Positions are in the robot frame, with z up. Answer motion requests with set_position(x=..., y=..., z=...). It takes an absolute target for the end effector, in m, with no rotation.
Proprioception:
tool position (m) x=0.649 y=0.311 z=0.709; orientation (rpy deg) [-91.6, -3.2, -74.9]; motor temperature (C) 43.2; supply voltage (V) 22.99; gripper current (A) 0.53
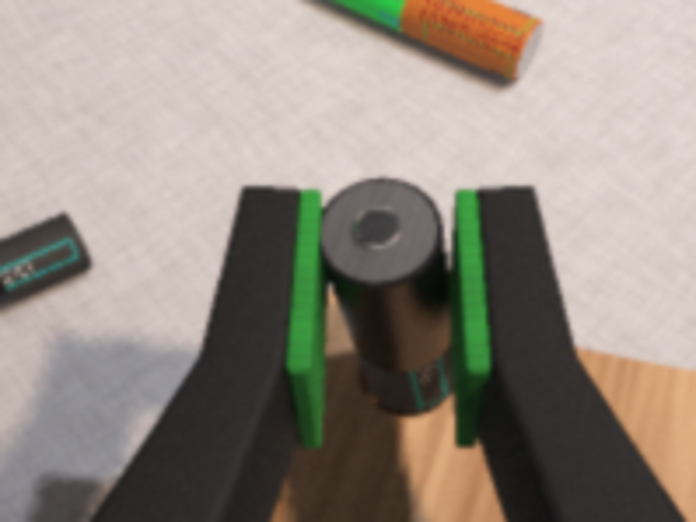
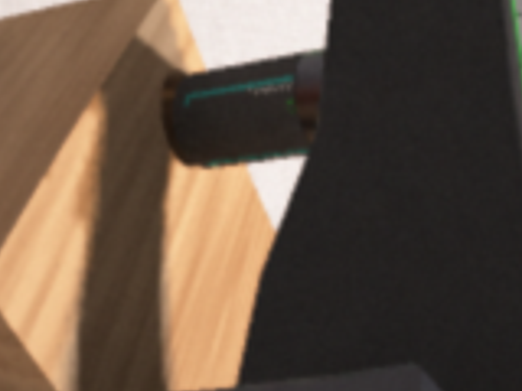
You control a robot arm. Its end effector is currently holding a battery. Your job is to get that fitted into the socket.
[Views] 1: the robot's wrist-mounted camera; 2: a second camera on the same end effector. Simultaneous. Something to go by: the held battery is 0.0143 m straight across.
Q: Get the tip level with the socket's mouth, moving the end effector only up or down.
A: set_position(x=0.649, y=0.311, z=0.707)

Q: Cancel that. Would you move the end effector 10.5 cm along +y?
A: set_position(x=0.649, y=0.416, z=0.709)

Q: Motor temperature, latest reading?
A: 43.2 C
